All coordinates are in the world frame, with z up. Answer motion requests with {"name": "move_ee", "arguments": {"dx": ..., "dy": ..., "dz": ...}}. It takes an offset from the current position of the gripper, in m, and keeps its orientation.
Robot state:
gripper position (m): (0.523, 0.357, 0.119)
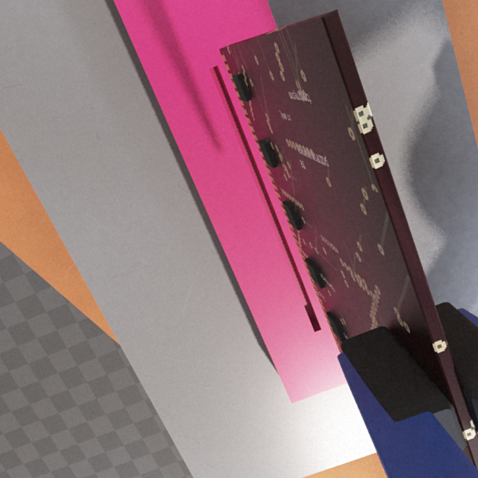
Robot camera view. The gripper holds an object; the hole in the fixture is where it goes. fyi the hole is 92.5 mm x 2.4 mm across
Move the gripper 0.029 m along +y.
{"name": "move_ee", "arguments": {"dx": 0.000, "dy": 0.029, "dz": 0.000}}
